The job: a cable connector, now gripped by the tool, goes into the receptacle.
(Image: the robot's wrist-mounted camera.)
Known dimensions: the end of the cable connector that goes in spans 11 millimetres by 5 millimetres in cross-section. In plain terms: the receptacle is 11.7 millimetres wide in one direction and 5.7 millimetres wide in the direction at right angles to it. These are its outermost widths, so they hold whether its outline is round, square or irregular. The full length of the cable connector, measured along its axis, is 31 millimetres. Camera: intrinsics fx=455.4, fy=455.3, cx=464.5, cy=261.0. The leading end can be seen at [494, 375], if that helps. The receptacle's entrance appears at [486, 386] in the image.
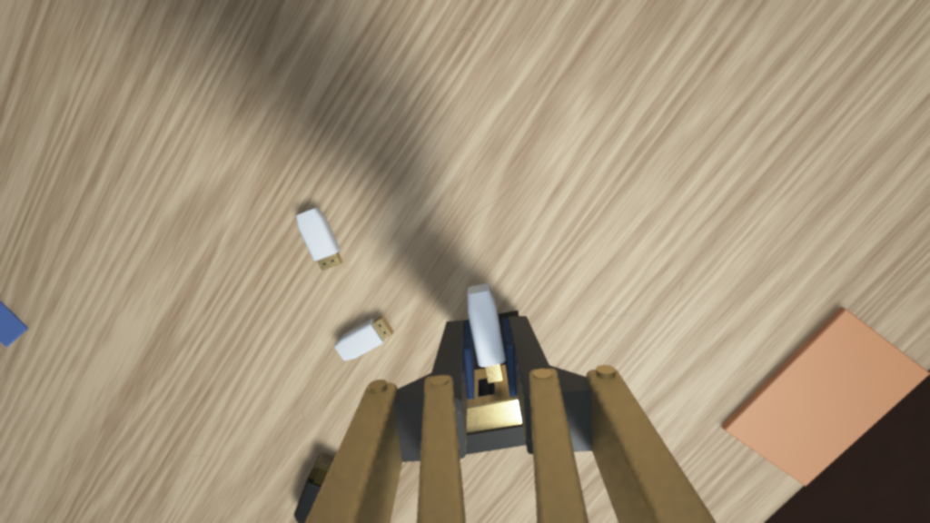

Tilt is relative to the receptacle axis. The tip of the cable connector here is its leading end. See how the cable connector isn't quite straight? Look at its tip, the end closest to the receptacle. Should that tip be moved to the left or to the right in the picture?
Right

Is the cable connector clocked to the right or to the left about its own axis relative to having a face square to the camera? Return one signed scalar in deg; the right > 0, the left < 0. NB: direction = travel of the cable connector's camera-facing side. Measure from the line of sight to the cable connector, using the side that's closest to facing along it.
-3

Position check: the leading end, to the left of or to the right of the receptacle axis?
right

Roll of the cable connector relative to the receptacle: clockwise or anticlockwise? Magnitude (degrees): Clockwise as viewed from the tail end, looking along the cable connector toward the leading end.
1° anticlockwise
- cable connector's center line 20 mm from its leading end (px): [484, 320]
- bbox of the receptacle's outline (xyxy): [478, 377, 494, 397]
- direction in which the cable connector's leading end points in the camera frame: [0.19, 0.97, 0.17]
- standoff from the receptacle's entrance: 3.8 mm
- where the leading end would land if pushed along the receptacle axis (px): [497, 385]
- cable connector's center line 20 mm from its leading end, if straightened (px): [483, 322]
